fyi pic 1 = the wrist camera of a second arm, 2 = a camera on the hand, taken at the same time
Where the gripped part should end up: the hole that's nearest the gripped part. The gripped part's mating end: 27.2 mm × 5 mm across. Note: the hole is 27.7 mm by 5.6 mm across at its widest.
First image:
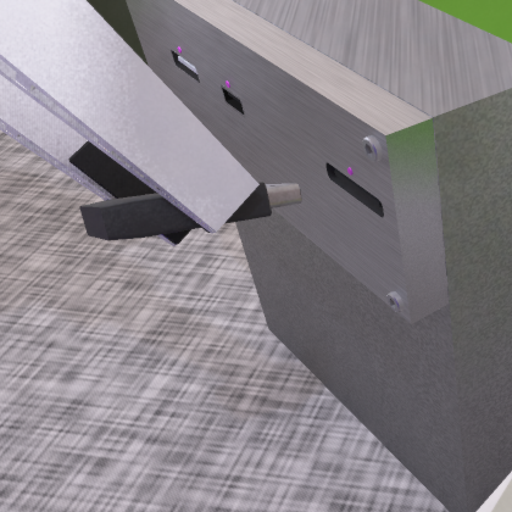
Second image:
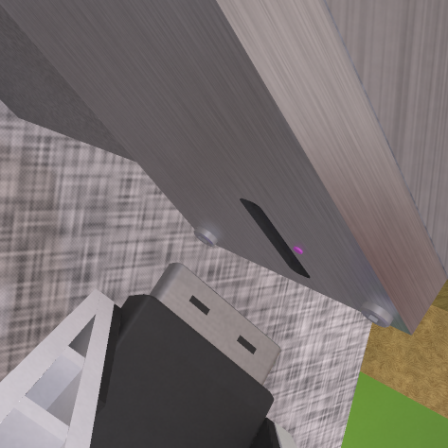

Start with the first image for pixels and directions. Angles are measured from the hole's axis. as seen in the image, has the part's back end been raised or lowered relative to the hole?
it's been raised.
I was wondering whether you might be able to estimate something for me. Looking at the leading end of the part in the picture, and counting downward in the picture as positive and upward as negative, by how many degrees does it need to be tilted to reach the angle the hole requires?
-12°
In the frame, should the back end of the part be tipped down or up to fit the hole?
down
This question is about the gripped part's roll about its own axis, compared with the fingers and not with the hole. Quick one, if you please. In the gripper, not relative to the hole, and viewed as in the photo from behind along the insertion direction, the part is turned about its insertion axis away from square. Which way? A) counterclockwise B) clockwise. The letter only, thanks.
B
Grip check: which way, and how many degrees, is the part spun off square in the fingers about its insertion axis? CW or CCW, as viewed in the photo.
CW 7°
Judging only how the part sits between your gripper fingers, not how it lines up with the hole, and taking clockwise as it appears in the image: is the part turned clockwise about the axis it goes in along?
Yes
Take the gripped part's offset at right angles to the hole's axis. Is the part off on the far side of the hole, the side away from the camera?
Yes
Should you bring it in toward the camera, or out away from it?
In toward the camera
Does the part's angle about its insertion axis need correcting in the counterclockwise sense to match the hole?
No.
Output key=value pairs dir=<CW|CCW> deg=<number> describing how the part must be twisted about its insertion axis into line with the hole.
dir=CW deg=26
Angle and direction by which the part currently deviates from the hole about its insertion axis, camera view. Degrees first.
26° counterclockwise
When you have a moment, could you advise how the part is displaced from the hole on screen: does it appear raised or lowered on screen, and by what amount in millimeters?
Raised, 6 mm
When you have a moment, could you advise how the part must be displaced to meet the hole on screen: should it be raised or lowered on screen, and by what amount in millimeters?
Lowered, 6 mm
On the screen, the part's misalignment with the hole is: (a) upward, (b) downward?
(a) upward
